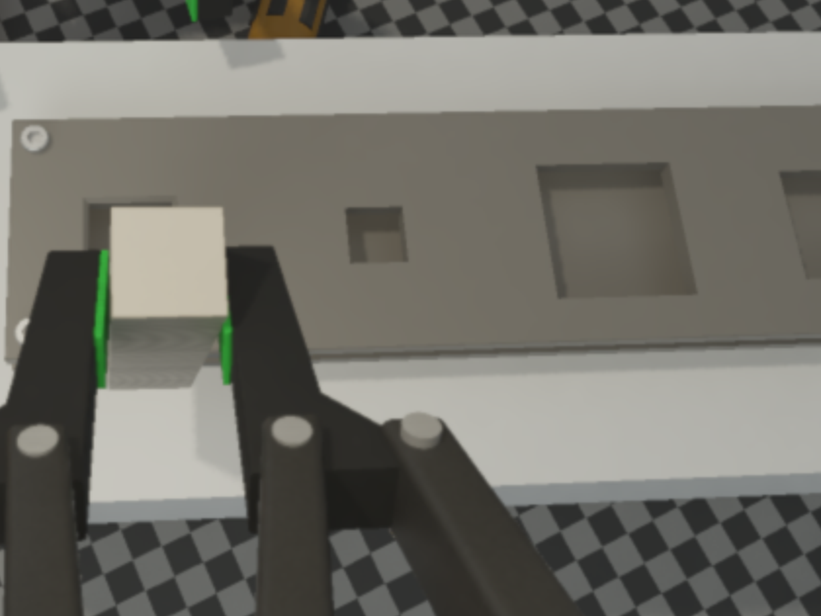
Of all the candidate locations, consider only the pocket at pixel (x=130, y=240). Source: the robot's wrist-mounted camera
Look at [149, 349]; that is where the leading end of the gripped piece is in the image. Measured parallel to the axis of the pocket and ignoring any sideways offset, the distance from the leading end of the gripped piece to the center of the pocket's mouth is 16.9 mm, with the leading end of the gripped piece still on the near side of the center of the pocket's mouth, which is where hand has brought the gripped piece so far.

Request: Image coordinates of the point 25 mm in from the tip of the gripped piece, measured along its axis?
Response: [155, 319]

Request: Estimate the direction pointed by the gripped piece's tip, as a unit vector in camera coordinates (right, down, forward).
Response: [-0.11, 0.34, 0.94]

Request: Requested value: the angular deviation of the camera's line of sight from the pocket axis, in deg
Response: 18

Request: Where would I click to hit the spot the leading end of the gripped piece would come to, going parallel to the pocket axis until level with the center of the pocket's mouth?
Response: [150, 365]

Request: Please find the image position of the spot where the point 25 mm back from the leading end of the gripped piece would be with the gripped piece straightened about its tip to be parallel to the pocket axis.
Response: [146, 319]

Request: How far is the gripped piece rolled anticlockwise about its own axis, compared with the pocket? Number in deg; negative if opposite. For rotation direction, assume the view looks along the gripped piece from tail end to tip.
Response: 0

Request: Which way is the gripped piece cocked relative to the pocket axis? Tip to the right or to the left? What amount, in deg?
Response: 4 deg left

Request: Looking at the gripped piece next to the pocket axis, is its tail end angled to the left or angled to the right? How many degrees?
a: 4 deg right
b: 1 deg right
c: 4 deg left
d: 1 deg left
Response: a

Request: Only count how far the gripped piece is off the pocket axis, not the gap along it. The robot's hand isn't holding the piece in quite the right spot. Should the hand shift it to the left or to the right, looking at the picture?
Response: It should shift it to the left.

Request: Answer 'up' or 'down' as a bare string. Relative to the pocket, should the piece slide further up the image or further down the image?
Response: up

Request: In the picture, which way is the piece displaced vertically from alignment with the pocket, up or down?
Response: Down

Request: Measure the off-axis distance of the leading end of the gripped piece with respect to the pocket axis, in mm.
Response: 28.1
